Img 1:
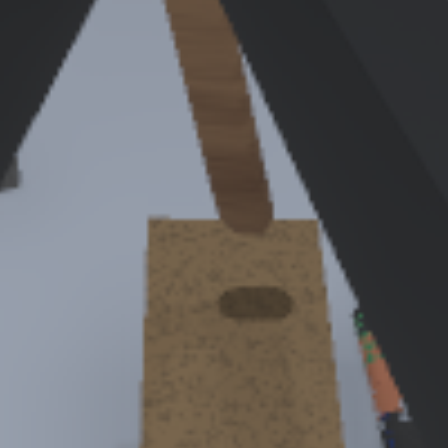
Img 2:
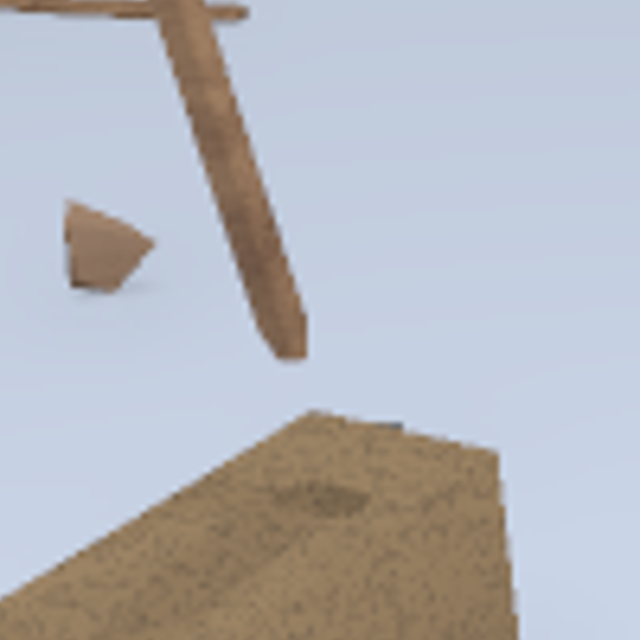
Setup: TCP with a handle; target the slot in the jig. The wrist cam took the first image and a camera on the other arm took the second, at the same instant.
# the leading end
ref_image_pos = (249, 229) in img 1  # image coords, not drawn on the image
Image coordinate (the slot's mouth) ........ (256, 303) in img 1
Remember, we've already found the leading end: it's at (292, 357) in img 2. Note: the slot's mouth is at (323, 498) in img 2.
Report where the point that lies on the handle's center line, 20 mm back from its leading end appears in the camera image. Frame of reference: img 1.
(228, 139)
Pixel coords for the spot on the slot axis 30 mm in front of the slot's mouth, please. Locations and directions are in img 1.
(271, 178)
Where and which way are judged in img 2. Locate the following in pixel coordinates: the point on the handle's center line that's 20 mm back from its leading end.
(239, 193)
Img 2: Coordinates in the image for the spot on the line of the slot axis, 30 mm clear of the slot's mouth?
(285, 262)
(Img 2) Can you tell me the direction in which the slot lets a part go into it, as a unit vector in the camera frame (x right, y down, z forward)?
[0.07, 0.88, 0.47]
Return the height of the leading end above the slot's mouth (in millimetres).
17.5
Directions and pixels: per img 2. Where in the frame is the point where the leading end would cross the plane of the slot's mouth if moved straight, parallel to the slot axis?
(314, 491)
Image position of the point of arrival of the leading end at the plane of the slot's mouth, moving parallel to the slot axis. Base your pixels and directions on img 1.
(241, 298)
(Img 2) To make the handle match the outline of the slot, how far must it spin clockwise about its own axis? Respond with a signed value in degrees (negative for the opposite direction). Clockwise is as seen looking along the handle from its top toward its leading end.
-19.3
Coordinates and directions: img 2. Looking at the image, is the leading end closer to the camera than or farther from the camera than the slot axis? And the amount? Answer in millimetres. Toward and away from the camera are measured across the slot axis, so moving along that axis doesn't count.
2.3 mm farther
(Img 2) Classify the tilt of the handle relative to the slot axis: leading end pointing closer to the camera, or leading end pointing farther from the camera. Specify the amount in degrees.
8.9° closer
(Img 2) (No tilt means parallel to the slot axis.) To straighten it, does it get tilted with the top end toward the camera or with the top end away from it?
Top toward
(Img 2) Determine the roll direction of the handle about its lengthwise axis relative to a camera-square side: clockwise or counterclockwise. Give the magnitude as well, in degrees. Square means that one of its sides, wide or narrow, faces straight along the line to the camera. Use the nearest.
Can't tell exactly from this view: somewhere between 9.0° clockwise and 30.0° counterclockwise. I'd look again from closer, or from another side.
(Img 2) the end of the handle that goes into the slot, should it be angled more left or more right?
left
